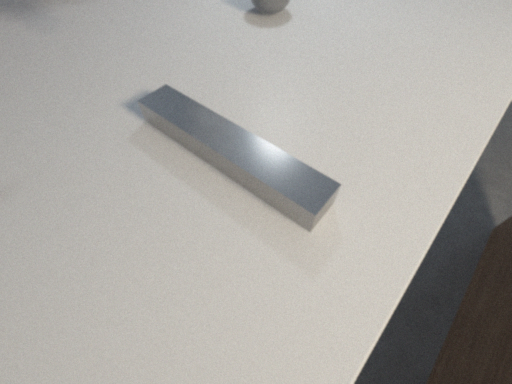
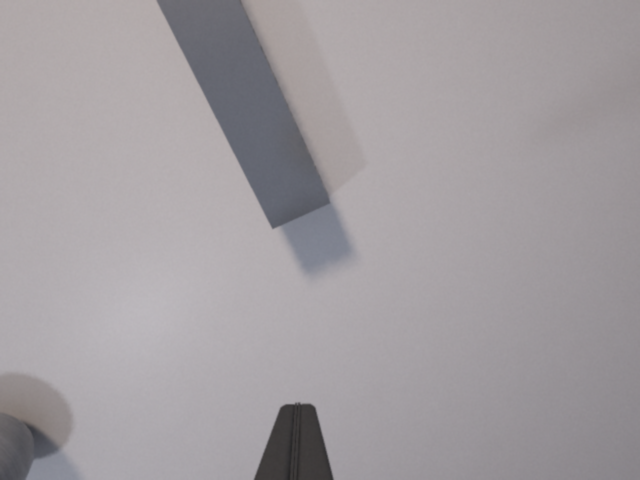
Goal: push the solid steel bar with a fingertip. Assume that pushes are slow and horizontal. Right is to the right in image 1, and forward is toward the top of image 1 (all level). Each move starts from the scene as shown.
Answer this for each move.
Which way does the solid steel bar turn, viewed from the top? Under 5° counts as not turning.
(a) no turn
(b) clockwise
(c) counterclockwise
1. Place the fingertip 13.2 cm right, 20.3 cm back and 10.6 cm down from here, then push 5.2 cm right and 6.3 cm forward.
c
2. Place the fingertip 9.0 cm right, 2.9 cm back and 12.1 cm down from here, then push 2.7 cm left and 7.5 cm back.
c
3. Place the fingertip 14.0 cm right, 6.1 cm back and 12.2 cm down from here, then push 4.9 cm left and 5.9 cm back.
c
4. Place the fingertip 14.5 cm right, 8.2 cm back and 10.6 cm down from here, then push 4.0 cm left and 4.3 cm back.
a
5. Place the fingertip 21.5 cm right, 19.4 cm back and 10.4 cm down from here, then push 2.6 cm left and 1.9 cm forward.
a
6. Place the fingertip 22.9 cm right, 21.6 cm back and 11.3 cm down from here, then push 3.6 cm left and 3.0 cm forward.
a
